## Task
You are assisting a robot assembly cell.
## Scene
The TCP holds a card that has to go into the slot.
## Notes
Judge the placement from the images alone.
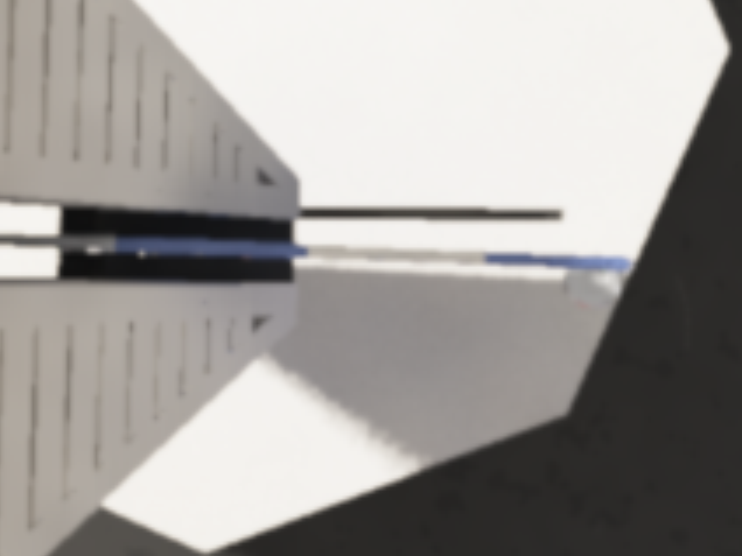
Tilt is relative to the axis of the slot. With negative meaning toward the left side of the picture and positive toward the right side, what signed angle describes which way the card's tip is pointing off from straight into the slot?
+2°
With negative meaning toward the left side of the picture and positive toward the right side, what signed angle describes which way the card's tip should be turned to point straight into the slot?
-2°
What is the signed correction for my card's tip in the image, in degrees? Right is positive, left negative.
-2°
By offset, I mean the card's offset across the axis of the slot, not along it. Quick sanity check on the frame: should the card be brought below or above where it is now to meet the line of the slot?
Above
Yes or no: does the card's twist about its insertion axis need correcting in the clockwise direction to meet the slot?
No
